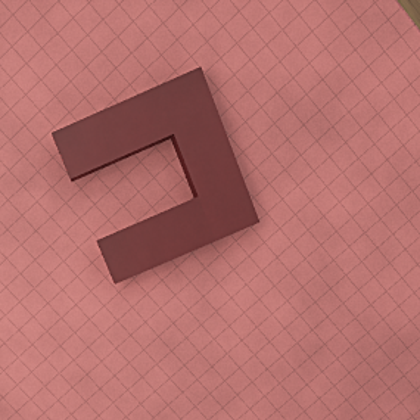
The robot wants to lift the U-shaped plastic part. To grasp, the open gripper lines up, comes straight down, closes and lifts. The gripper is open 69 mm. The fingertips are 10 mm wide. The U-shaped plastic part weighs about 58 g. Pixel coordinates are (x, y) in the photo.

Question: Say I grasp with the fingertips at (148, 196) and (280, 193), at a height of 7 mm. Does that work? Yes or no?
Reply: Yes
